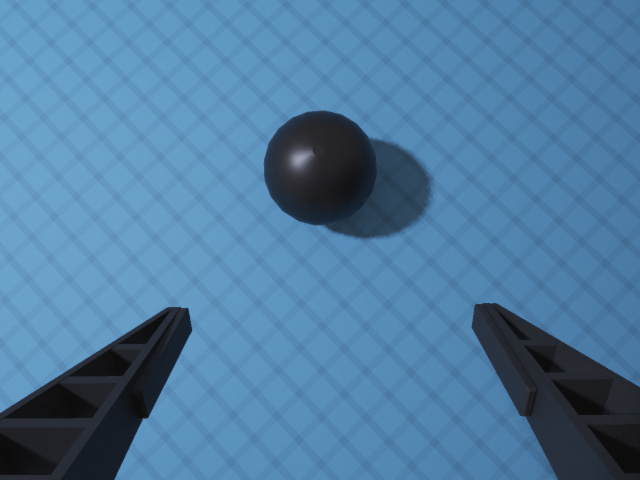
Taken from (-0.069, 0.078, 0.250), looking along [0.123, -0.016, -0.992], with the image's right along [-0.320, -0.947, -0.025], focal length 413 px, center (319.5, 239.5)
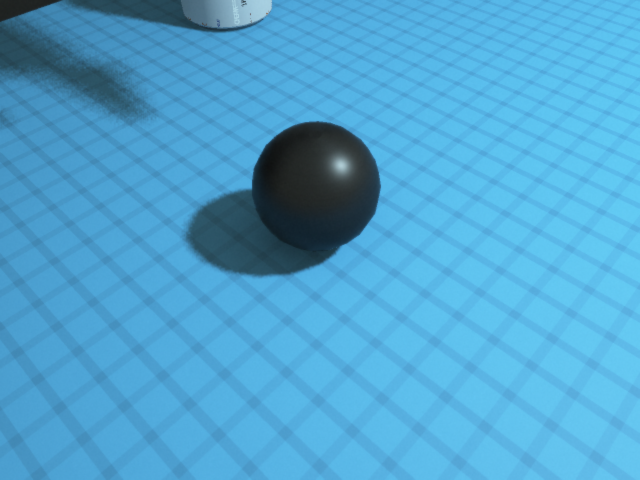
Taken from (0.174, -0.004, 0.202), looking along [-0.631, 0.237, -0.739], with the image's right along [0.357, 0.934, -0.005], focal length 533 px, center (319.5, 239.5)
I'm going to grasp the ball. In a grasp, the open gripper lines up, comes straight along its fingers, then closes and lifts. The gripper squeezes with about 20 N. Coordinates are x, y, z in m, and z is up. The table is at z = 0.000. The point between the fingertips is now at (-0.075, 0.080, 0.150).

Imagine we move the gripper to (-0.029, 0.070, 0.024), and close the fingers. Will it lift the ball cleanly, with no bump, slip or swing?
No

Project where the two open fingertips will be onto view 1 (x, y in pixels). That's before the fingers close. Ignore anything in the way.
(259, 218) and (380, 216)

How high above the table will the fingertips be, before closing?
0.024 m

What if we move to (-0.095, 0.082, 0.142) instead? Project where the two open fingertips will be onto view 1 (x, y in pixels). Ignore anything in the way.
(213, 394) and (479, 392)

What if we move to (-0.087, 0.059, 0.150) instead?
(286, 340) and (573, 337)

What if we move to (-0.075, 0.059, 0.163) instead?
(264, 290) and (590, 286)
